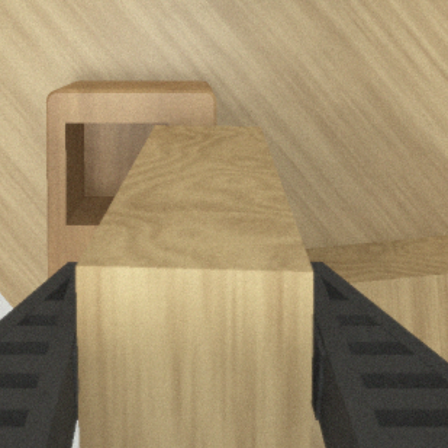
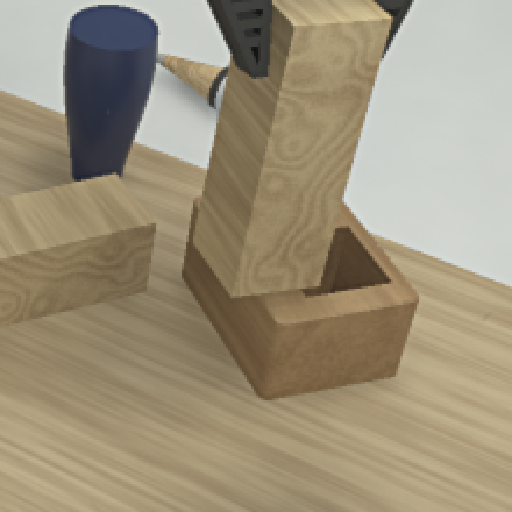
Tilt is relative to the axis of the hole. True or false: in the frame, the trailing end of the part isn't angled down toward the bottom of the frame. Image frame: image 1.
False
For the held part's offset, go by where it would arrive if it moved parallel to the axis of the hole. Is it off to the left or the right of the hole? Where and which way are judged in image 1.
right
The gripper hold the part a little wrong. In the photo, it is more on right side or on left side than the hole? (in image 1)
Right side
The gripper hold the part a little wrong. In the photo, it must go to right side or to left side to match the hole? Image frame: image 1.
Left side
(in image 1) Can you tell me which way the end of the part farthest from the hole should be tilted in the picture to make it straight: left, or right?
Right
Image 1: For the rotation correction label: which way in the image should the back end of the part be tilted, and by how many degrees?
Right, 3°
